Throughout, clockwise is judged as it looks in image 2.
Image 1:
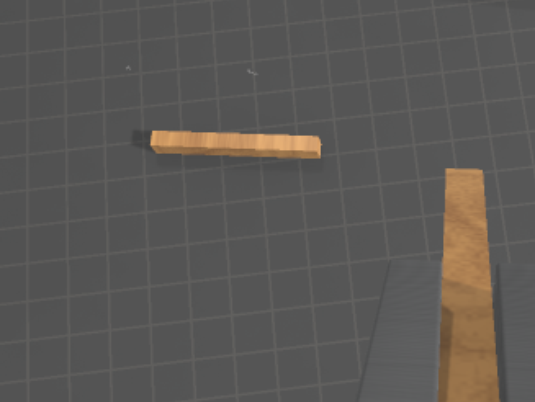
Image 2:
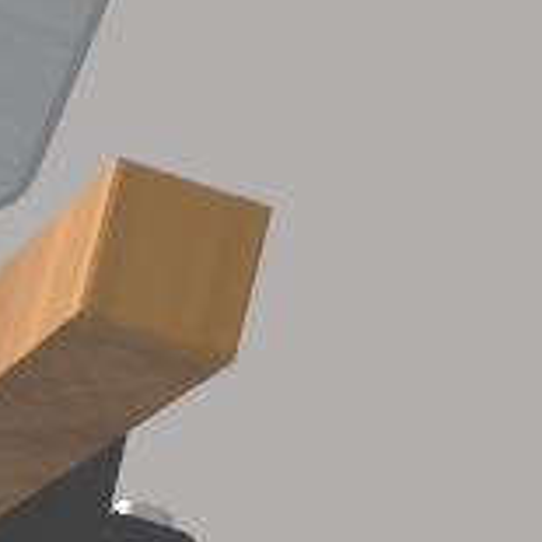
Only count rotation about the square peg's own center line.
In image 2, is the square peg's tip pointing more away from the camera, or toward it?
toward
